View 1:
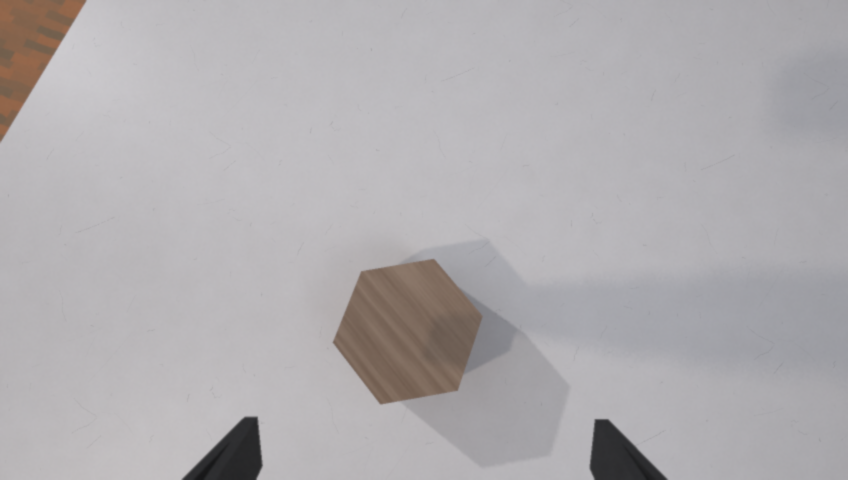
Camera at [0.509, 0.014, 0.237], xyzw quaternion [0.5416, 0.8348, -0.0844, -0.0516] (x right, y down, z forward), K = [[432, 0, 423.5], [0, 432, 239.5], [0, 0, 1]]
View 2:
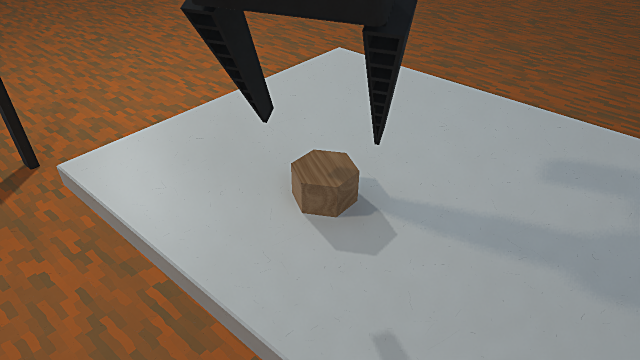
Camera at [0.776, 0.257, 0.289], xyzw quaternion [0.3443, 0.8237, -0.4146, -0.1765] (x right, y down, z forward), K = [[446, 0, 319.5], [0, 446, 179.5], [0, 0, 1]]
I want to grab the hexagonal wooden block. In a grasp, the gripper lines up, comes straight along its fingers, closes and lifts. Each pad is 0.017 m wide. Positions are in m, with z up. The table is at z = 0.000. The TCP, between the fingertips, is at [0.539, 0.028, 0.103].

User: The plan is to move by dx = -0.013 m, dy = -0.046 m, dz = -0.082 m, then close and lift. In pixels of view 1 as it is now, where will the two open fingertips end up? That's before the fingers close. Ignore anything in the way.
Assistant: [253, 331] and [449, 333]

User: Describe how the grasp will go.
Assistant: A finger hits the hexagonal wooden block on the way in.
